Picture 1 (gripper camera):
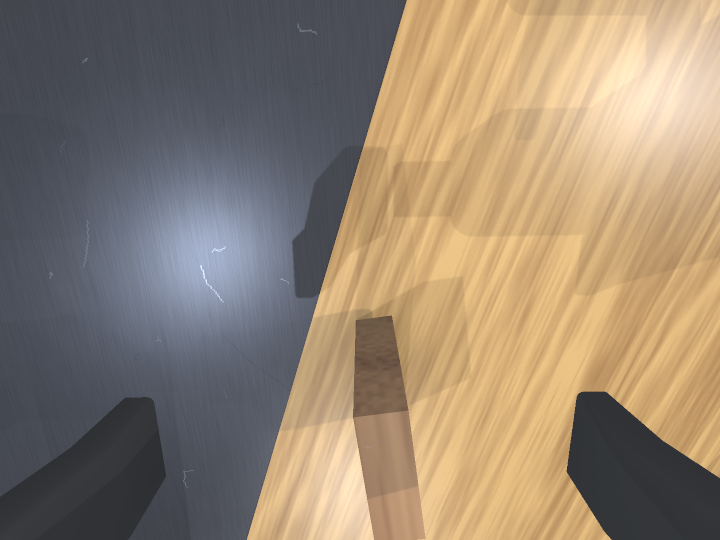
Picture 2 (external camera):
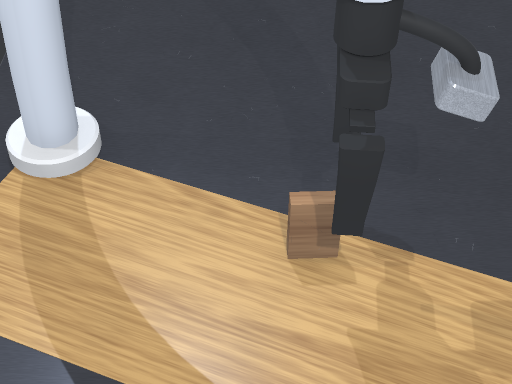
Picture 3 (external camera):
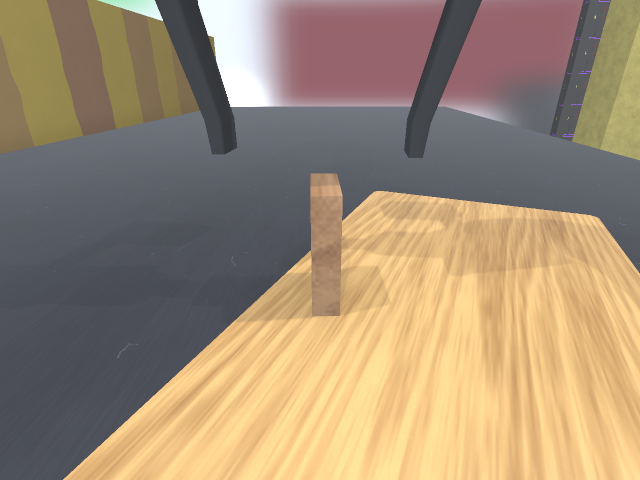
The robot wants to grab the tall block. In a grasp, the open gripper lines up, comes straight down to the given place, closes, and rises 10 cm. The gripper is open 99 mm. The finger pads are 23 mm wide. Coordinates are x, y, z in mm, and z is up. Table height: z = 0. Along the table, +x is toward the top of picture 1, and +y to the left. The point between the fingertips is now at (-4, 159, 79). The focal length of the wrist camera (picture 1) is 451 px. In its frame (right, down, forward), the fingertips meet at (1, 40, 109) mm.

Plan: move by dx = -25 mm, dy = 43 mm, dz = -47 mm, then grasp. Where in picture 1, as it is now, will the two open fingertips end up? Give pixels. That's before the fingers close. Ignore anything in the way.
(104, 415) and (381, 412)

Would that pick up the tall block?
No
